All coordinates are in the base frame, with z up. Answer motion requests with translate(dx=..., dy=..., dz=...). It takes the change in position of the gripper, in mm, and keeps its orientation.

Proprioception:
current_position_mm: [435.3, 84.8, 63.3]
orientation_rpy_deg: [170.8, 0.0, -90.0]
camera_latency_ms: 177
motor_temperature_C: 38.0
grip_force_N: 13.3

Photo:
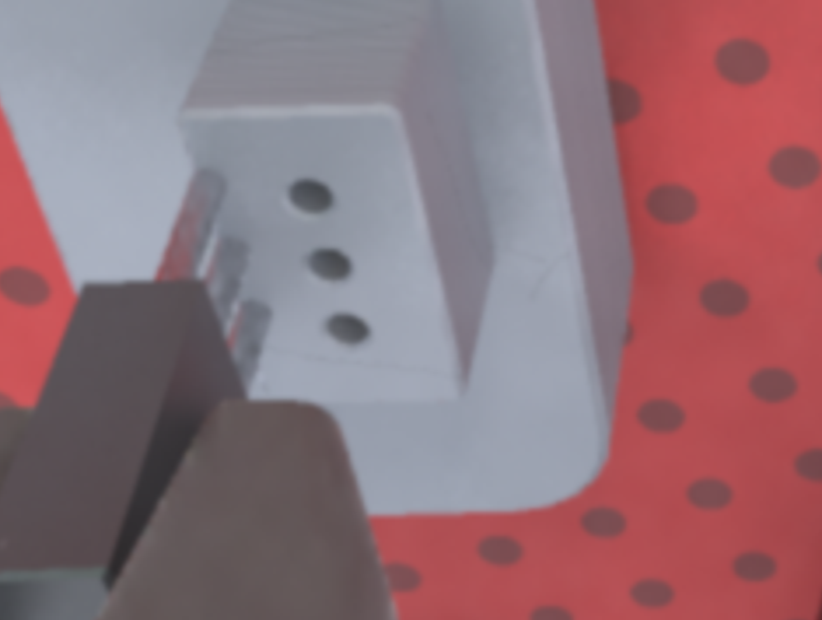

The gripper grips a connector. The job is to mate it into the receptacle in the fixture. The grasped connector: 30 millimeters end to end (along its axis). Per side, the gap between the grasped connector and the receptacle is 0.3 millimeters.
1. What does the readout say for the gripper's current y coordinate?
84.8
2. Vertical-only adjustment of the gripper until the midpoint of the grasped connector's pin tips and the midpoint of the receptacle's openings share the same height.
translate(dx=0.0, dy=0.0, dz=-0.5)
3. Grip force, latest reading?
13.3 N
